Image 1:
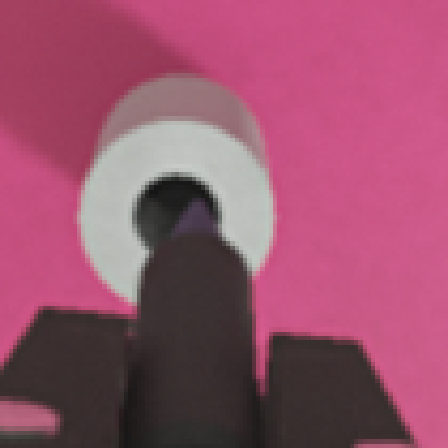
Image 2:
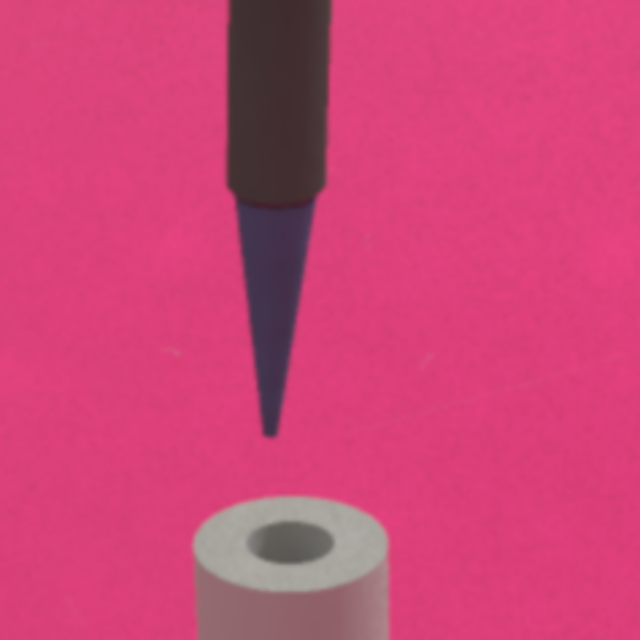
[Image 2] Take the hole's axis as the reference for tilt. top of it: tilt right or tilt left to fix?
left

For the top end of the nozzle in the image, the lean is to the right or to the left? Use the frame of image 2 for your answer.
right

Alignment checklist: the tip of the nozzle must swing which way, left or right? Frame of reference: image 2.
right

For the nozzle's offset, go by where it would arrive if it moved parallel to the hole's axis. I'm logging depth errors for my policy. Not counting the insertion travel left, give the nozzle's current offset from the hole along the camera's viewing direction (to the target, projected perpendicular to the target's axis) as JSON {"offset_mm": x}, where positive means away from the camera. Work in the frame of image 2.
{"offset_mm": 3.2}

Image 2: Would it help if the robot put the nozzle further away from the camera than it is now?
No

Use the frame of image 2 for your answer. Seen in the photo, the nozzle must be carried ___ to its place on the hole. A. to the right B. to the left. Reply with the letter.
A

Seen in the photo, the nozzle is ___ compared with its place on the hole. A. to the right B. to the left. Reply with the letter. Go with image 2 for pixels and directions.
B
